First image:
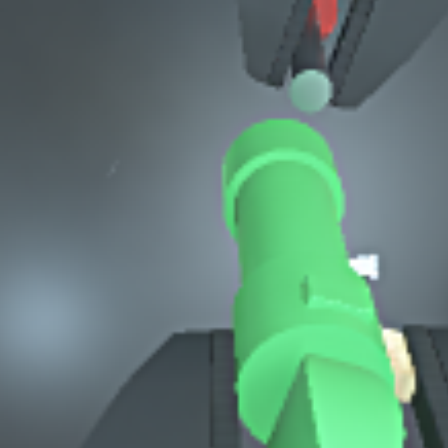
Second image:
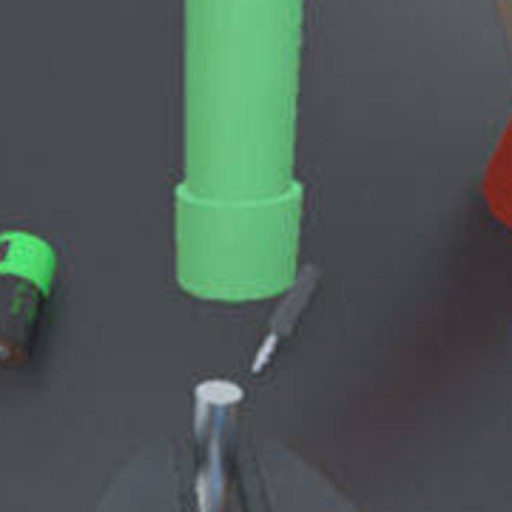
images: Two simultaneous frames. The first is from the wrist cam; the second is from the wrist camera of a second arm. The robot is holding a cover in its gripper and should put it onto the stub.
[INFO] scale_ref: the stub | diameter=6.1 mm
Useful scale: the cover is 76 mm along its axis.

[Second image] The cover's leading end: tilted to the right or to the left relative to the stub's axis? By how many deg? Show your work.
Leading end at (235, 279)
20 mm back along its center line: (240, 116)
If it were straight, that would be at (249, 116)
The difference has a component of 8.8 px to the left
At about 8.43 px/mm, that's 8.8 / 8.43 = 1.0 mm
Its tail end leans asin(1.0 / 20) = 3° that way, so its leading end points to the right
Answer: 3° right

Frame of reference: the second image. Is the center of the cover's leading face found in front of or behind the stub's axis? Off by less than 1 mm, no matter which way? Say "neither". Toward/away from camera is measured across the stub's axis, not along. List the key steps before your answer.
The second image: leading end at (235, 279), stub at (218, 392)
The first image: leading end at (277, 172), stub at (310, 91)
Let g be the gap along the axis, d the offset away from the second image's camera, and s the offset to the right in the second image
s ≈ 1.0 mm
In the second image it looks 15.3 mm out along the axis: 0.88 g + 0.48 d = 15.3
In the first image it looks 10.0 mm out along the axis: 0.3 g + 0.78 d - 0.55 s = 10.0
Solving: g = 12.7 mm, d = 8.7 mm
Answer: behind

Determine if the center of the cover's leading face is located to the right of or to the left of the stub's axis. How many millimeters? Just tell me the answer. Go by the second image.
1.0 mm right
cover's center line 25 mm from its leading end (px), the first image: (291, 252)
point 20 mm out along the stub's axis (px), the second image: (230, 244)
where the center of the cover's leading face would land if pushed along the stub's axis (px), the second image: (228, 363)
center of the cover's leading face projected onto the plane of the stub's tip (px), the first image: (276, 141)
